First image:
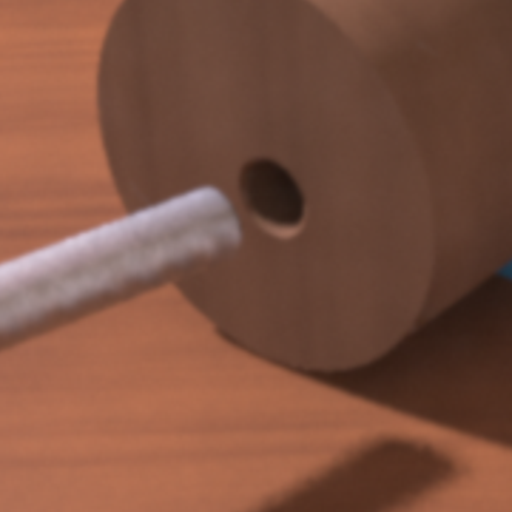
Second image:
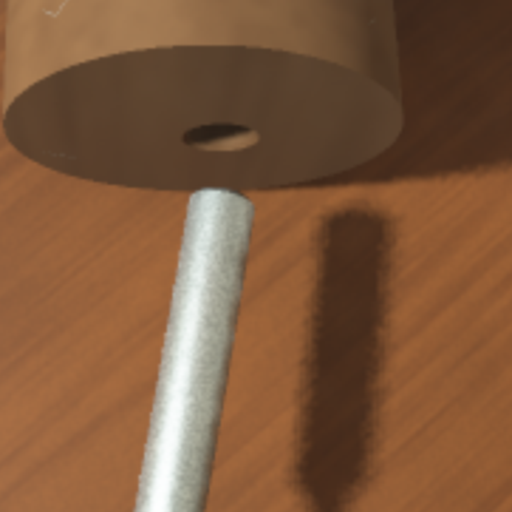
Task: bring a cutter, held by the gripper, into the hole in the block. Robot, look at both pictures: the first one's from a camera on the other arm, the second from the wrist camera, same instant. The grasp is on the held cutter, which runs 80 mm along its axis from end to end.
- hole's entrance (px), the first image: (271, 197)
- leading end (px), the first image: (222, 221)
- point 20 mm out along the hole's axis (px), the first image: (129, 286)
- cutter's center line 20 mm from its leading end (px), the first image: (47, 290)
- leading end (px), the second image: (223, 197)
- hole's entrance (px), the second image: (220, 137)
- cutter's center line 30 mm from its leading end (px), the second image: (176, 472)
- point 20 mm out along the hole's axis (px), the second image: (224, 315)
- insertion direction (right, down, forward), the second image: [0.00, -1.00, 0.04]
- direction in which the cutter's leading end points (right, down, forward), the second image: [0.18, -0.98, 0.10]
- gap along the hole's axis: 7 mm
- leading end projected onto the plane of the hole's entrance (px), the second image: (221, 135)
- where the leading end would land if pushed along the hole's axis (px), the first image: (272, 191)
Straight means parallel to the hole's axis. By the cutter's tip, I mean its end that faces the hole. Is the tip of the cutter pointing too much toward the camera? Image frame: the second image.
No
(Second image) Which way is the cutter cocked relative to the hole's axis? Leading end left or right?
right
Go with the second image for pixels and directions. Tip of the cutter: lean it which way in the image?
Left
